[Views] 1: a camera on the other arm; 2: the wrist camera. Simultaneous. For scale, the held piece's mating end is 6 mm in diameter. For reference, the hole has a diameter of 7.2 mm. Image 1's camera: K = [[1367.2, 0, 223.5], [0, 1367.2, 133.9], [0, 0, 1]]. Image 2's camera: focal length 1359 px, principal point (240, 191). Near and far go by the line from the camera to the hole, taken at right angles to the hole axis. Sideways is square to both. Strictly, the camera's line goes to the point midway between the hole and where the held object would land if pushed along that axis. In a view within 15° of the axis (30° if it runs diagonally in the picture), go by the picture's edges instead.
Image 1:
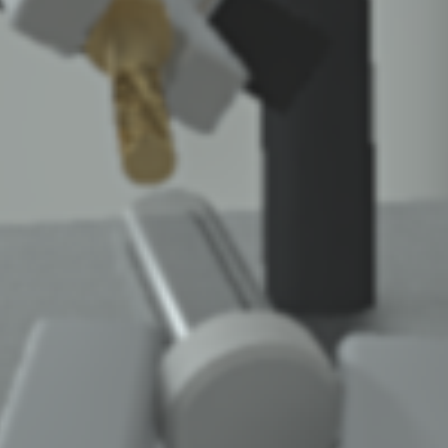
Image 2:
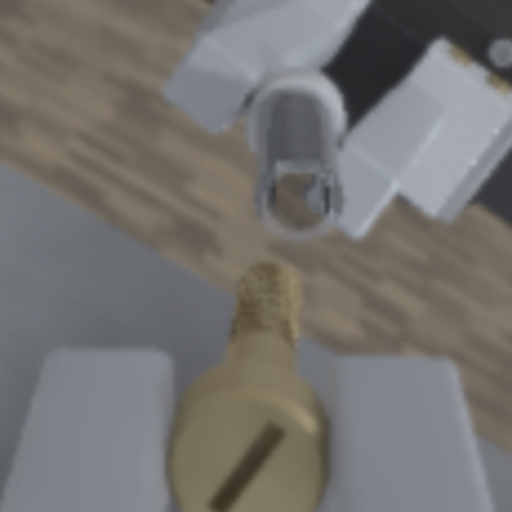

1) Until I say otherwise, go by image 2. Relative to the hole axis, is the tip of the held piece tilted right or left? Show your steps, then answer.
Tip at (269, 289)
30 mm back along its center line: (253, 414)
If it were straight, that would be at (269, 465)
The difference has a component of 14.3 px left
At about 13.36 px/mm, that's 14.3 / 13.36 = 1.1 mm
Its tail end leans asin(1.1 / 30) = 2° that way, so its tip points right
=> Right
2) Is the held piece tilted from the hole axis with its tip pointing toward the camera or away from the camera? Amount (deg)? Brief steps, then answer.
If it were straight, the held piece would be seen about 26° from end-on
It's seen about 18° from end-on
Its tail end leans 26 - 18 = 8° toward the camera, so its tip points away from the camera
=> Away, 8°
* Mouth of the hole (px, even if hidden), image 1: (167, 240)
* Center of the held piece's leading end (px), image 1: (149, 163)
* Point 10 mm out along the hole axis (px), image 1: (145, 195)
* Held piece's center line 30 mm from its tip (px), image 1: (130, 49)
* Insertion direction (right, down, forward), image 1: [0.24, 0.36, -0.90]
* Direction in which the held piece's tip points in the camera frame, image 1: [0.13, 0.45, -0.89]
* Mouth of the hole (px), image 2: (299, 201)
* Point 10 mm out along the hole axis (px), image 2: (301, 237)
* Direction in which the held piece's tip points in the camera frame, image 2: [0.06, -0.24, 0.97]
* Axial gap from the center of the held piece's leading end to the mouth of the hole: 22.2 mm
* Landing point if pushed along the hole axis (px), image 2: (269, 200)
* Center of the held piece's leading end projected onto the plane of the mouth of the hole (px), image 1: (197, 257)
